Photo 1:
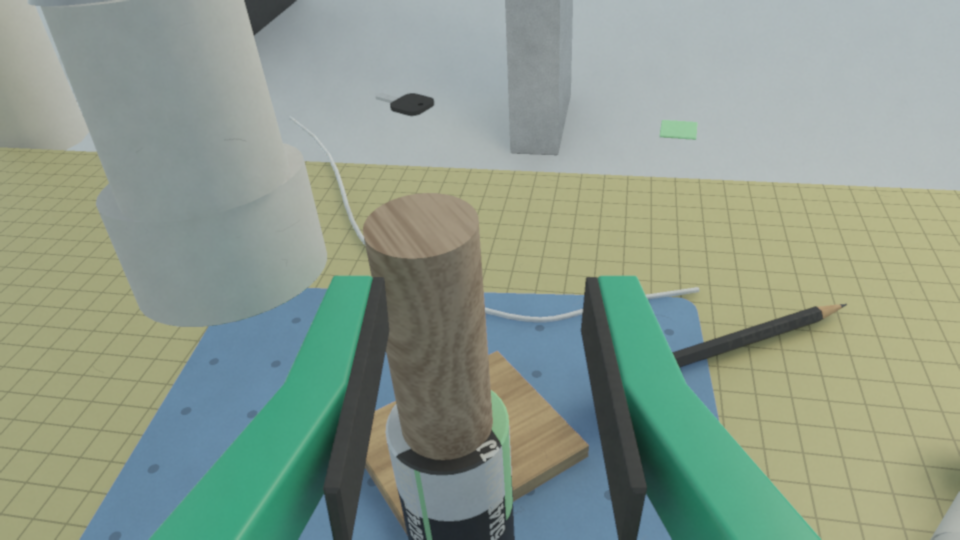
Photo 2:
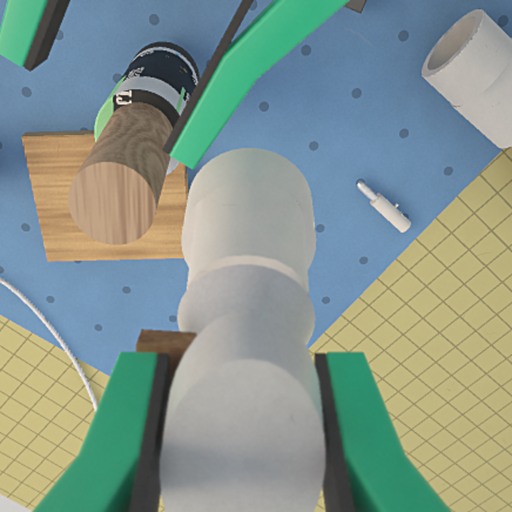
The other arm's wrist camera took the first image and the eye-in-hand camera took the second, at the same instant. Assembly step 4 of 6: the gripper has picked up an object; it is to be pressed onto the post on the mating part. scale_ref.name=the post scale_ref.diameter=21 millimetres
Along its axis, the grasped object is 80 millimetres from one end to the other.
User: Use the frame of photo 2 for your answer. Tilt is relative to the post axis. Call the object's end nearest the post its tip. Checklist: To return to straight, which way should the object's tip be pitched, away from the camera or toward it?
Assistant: The tip should be pitched 8° away from the camera.
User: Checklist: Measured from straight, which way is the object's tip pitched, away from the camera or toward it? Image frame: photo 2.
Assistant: The tip is pitched 8° toward the camera.
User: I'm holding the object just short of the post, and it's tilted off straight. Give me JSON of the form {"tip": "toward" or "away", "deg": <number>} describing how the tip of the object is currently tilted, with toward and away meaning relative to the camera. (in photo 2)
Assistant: {"tip": "toward", "deg": 8}
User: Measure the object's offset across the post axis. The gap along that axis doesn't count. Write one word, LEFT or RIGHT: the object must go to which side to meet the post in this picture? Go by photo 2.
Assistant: LEFT
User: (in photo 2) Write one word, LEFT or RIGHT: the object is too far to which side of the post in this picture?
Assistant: RIGHT
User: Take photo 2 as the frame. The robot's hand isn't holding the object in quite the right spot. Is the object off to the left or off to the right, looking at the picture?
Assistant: It's off to the right.
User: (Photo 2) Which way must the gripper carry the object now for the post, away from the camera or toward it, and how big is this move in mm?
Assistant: Away from the camera, 9 mm.
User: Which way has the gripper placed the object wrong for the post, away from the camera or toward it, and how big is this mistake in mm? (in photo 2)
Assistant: Toward the camera, 9 mm.
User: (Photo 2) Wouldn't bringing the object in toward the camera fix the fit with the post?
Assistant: No
